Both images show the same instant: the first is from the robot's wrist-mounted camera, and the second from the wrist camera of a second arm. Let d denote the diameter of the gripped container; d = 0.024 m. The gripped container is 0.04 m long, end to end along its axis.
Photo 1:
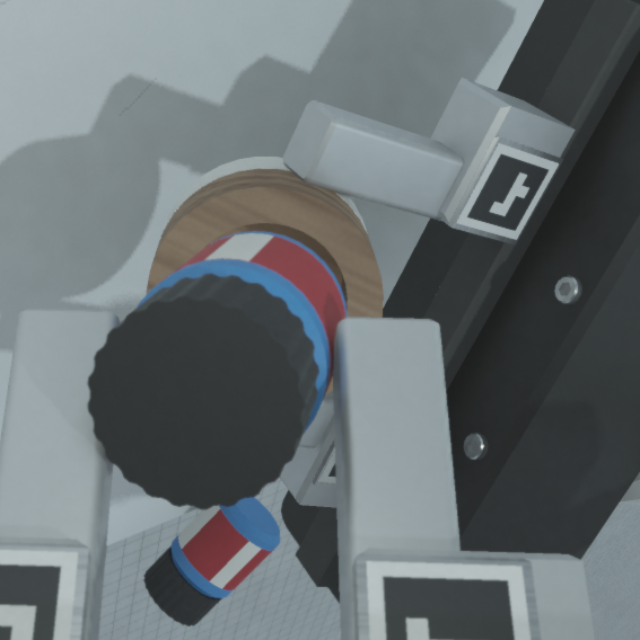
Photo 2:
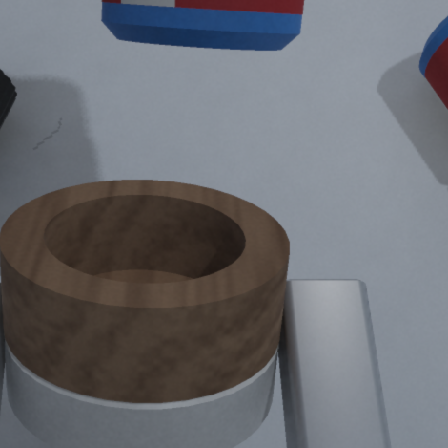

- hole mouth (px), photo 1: [264, 303]
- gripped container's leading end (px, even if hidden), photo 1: [260, 316]
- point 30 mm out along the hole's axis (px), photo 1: [264, 377]
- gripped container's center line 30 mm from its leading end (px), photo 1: [213, 378]
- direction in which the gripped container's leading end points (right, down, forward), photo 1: [0.22, -0.25, 0.94]
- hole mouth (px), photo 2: [144, 234]
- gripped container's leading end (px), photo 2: [198, 43]
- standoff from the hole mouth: 24.3 mm
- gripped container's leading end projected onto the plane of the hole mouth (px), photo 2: [188, 225]
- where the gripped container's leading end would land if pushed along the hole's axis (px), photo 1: [260, 263]

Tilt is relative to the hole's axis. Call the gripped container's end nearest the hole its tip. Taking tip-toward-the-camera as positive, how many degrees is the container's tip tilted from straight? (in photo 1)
-6 degrees

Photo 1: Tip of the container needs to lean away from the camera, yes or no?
No

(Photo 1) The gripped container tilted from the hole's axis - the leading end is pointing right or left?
right

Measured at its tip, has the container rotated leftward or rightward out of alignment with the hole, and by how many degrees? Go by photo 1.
Rightward, 10°

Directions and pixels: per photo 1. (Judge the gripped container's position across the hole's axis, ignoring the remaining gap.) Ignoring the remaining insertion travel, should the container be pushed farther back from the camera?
Yes.

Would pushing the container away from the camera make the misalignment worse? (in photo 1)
No

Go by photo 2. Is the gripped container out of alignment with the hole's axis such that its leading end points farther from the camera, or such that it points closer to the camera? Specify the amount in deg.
closer, 12 deg

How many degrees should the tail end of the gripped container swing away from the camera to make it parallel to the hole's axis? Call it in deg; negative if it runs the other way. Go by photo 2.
-12
